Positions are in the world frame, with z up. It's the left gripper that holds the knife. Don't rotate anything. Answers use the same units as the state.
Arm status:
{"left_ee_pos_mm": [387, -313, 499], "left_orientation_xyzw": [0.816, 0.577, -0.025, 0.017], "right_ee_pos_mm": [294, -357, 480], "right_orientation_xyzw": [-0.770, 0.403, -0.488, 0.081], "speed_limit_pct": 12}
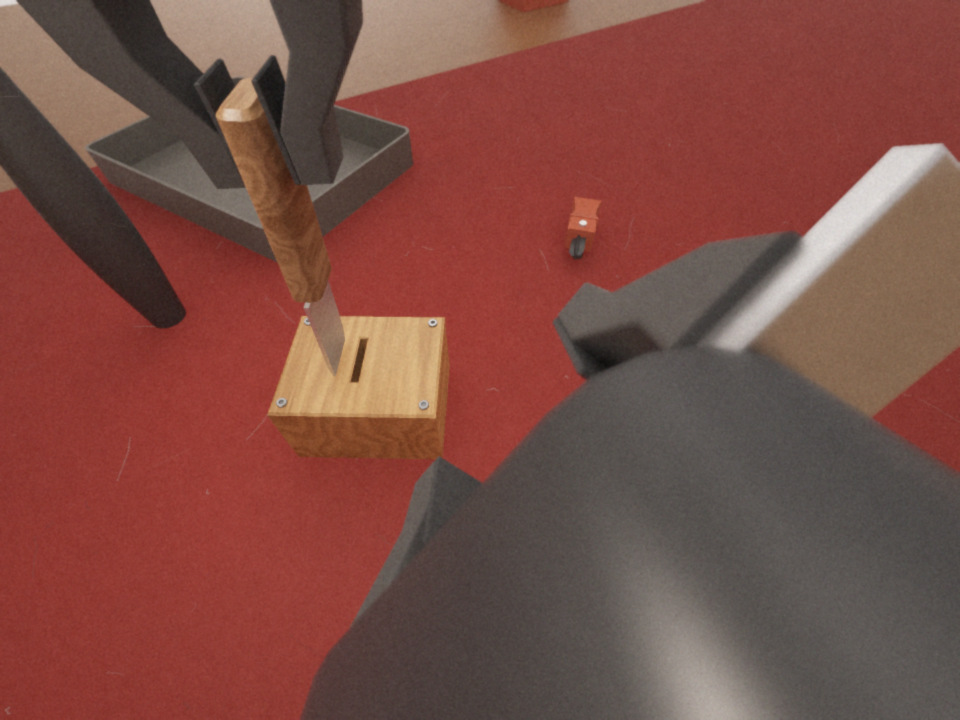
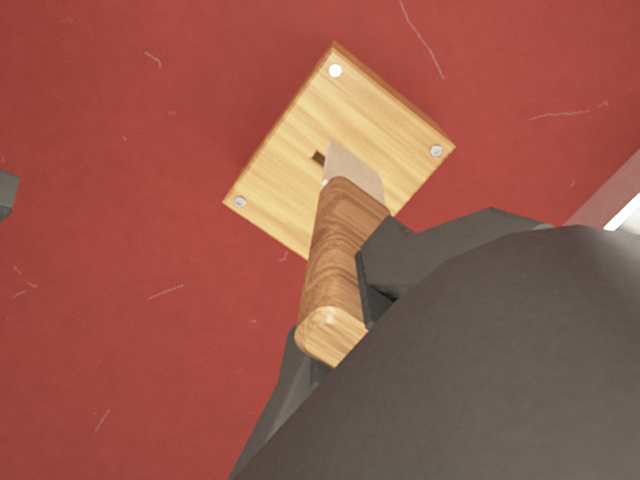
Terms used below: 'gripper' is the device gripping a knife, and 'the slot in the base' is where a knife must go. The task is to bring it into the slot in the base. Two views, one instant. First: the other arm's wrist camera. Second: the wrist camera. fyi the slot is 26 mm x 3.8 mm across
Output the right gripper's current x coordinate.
294 mm
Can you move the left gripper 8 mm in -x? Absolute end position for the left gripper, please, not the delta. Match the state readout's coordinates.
[379, -313, 499]
